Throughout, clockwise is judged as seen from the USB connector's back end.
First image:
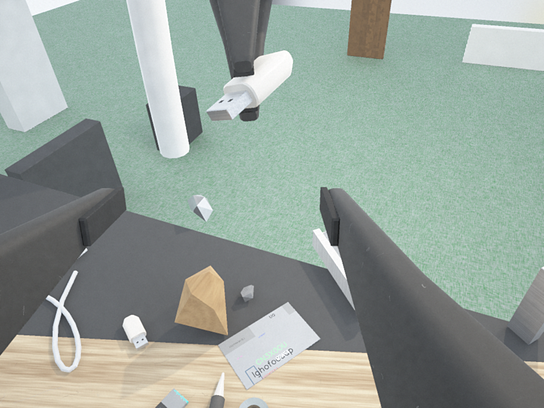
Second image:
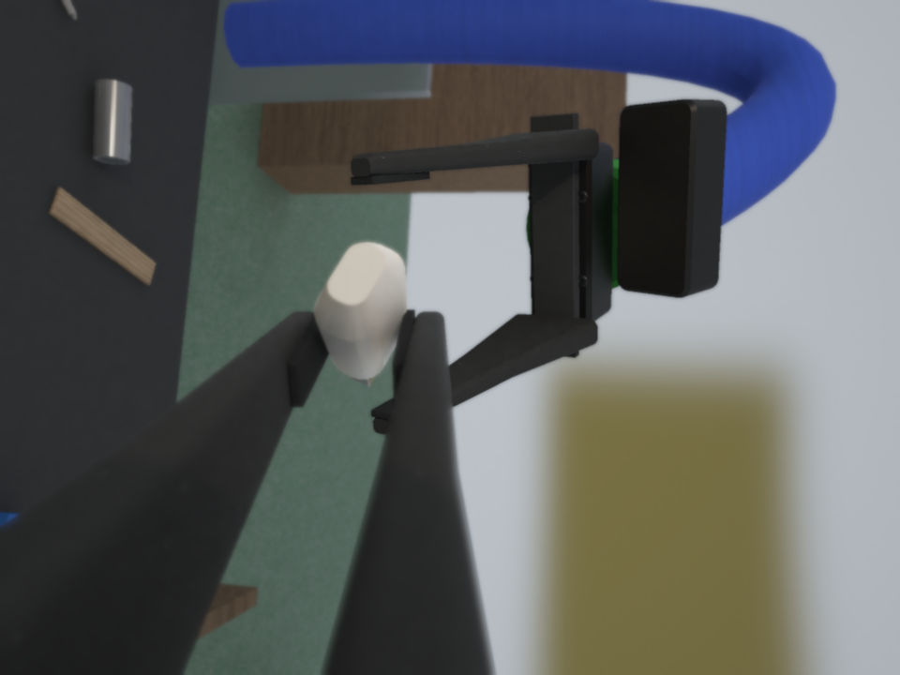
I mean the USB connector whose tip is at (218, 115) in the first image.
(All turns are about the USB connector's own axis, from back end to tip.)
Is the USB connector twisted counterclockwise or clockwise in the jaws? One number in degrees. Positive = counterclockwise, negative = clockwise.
-26
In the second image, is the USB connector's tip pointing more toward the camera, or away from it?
away
